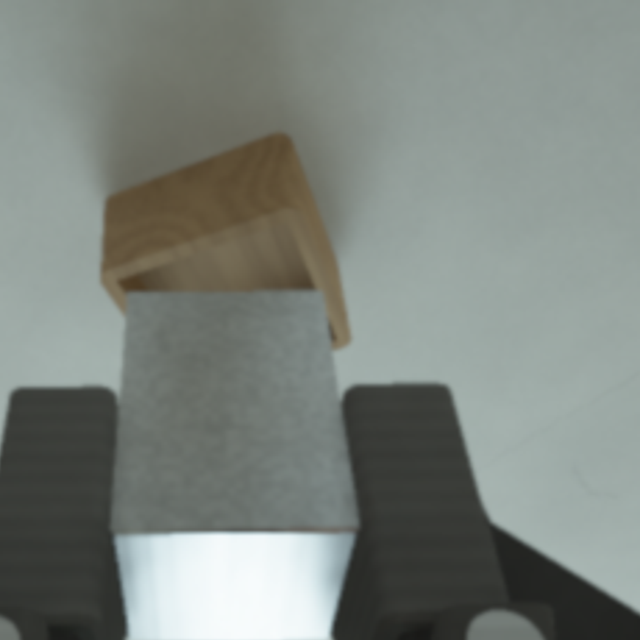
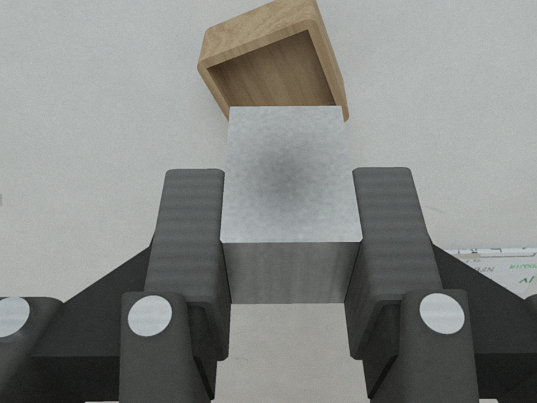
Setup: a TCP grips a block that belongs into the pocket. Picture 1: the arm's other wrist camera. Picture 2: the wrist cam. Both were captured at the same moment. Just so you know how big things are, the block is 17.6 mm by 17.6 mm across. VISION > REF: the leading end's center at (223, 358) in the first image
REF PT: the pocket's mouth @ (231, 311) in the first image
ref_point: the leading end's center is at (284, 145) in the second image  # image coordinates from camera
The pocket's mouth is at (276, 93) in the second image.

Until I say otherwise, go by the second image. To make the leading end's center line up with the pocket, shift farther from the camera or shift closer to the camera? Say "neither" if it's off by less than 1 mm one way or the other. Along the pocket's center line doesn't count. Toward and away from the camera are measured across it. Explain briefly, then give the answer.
The second image: leading end at (284, 145), pocket at (276, 93)
The first image: leading end at (223, 358), pocket at (231, 311)
Let g be the gap along the axis, d the offset away from the second image's camera, and s the offset to the right in the second image
s ≈ 1.5 mm
In the second image it looks 8.7 mm out along the axis: 0.56 g + 0.83 d - 0.01 s = 8.7
In the first image it looks 4.5 mm out along the axis: 0.72 g - 0.69 d - 0.05 s = 4.5
Solving: g = 10.0 mm, d = 3.8 mm
So: closer
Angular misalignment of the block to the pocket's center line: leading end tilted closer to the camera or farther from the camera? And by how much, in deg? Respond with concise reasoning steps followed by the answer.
If it were straight, the block would be seen about 40° from end-on
It's seen about 44° from end-on
Its back end leans 44 - 40 = 4° farther from the camera, so its leading end points closer to the camera
So: closer, 4°
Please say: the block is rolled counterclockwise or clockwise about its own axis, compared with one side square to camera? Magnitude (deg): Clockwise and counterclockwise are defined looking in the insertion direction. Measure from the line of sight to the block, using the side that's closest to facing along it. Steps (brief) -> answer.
Across its leading end, its midline runs from (233, 145) to (335, 144)
Square to the camera, that would run from (234, 147) to (335, 142)
So it's rolled about 3° clockwise
So: clockwise, 3°
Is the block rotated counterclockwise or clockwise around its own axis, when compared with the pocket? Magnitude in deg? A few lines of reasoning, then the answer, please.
Across its leading end, its midline runs from (233, 145) to (335, 144)
Matched to the pocket, that would run from (238, 159) to (333, 130)
So it's rolled about 22° clockwise
So: clockwise, 22°
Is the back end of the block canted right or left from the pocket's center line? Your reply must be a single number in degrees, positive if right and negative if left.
1
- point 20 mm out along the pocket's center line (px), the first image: (243, 464)
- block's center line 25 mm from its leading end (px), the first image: (231, 583)
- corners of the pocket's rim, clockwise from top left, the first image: (115, 280), (288, 221), (337, 340), (187, 383)
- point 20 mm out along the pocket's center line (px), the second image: (275, 168)
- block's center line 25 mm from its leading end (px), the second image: (289, 270)
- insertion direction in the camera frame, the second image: [0.02, -0.74, 0.68]
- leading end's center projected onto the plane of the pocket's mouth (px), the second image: (284, 110)
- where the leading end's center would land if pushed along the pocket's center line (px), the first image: (218, 286)
